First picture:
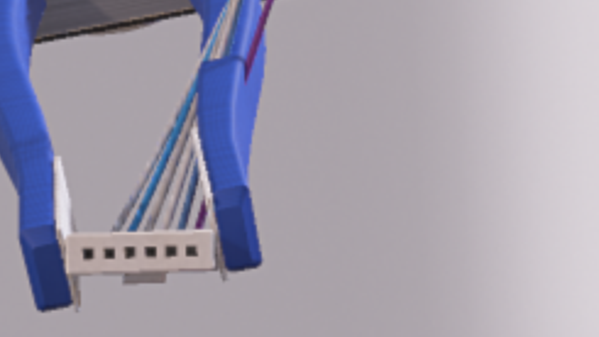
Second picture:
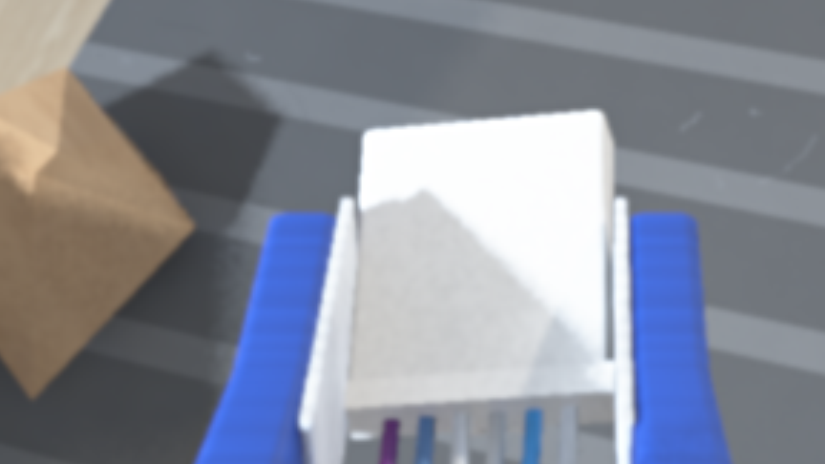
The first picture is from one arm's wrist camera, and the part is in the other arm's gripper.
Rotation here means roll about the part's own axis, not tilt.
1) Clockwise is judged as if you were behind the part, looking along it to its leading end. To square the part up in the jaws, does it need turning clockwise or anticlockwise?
Clockwise
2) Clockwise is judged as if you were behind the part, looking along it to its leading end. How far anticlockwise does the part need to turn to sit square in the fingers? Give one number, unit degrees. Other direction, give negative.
-10
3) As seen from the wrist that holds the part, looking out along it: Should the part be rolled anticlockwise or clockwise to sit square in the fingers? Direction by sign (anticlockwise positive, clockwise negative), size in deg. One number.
-10
